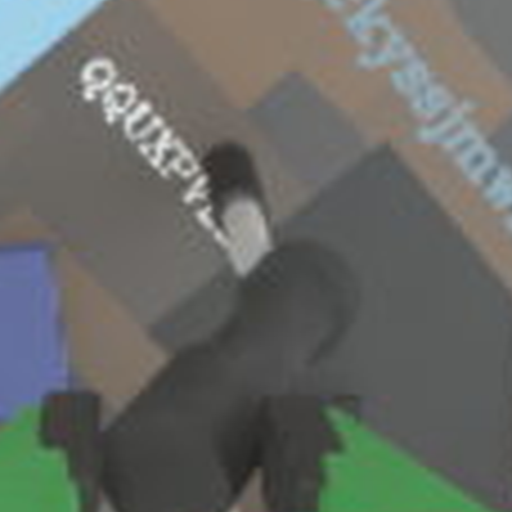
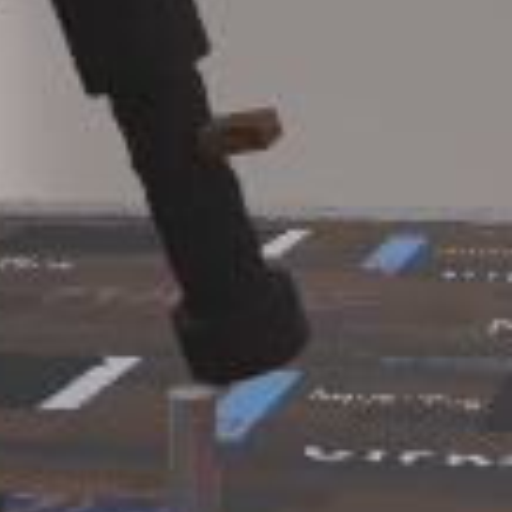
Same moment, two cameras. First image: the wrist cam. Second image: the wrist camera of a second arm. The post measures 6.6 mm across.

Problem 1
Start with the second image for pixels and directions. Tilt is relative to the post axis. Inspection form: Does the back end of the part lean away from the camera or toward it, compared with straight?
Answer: The back end leans 11° toward the camera.
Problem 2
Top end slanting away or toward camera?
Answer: toward
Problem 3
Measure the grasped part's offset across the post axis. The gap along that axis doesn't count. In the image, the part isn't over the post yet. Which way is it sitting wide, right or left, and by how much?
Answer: Right, 8.5 mm
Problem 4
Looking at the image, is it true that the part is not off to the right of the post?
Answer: No
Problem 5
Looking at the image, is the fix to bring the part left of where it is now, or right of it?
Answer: The fix is to bring it left.
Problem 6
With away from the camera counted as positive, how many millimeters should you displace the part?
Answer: -1.3 mm
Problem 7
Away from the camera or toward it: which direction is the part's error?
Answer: Away from the camera.
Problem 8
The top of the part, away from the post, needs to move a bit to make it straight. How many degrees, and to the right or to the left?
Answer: 18° to the right
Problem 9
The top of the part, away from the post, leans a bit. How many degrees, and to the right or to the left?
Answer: 18° to the left
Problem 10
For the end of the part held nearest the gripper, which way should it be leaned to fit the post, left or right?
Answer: right
